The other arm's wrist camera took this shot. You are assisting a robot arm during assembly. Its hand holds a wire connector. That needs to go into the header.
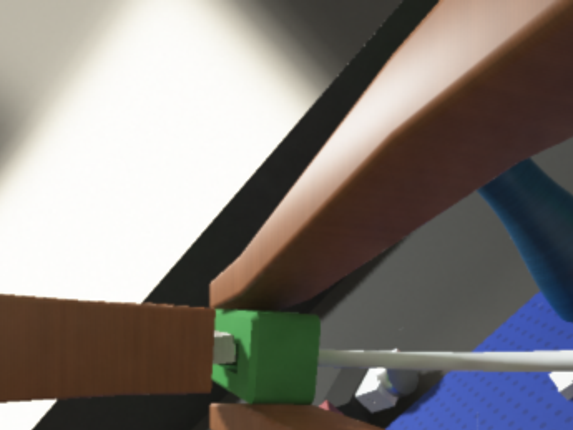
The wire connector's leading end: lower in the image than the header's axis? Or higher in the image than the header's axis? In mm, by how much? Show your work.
Leading end at (222, 344), header at (227, 355)
Gap along the axis ≈ 1.3 mm
Pushed straight in, it lands at (227, 344)
Its miss has a component of 10.5 px toward the top of the picture
Scale that way ≈ 3.88 px/mm
Offset = 10.5 / 3.88 = 2.7 mm
Answer: Higher, 2.7 mm

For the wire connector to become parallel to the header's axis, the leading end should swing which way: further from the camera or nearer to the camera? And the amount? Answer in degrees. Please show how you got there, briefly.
If it were straight, the wire connector would be seen about 76° from end-on
It's seen about 72° from end-on
Its back end leans 76 - 72 = 4° nearer to the camera, so its leading end points further from the camera
Answer: Nearer, 4 deg

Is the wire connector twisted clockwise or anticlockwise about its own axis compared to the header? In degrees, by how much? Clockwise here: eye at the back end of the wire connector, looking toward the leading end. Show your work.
Across its leading end, its midline runs from (221, 331) to (223, 357)
Matched to the header, that would run from (221, 331) to (223, 357)
So it's rolled about 0°
Answer: 0 deg

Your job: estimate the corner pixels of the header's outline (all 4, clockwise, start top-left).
(218, 338), (238, 344), (236, 374), (217, 364)

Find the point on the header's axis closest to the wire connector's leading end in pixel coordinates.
(222, 355)
